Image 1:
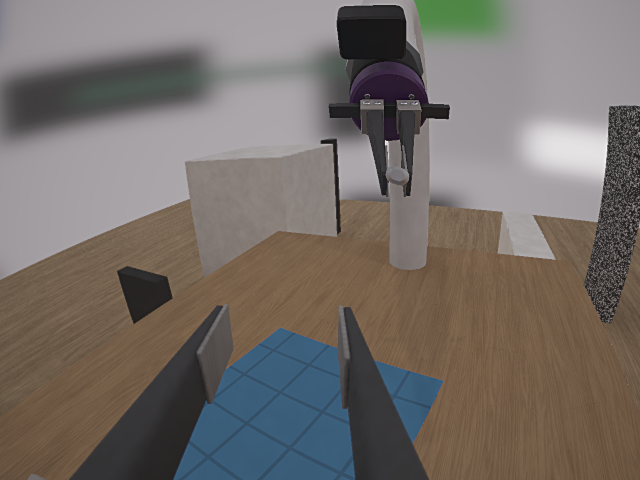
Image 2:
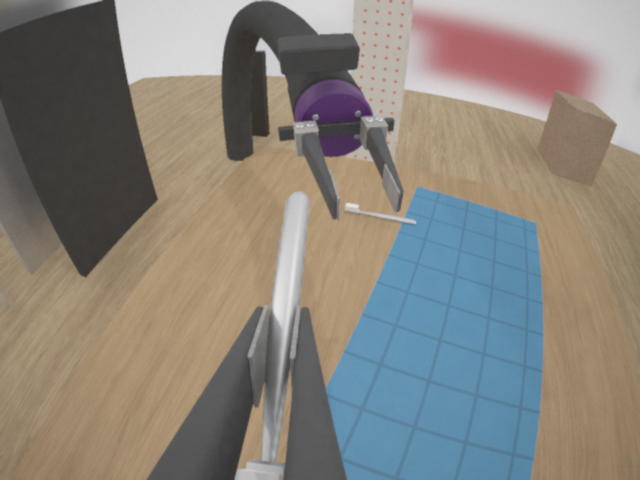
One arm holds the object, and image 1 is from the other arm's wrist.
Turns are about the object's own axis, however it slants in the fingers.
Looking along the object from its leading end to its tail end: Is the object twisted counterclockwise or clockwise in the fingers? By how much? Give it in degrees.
clockwise, 17°
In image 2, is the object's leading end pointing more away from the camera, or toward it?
away
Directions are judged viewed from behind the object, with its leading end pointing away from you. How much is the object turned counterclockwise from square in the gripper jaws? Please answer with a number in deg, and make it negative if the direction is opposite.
+17
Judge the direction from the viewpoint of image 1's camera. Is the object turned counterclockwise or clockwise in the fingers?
clockwise
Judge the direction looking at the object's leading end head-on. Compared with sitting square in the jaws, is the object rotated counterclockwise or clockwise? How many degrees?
clockwise, 17°
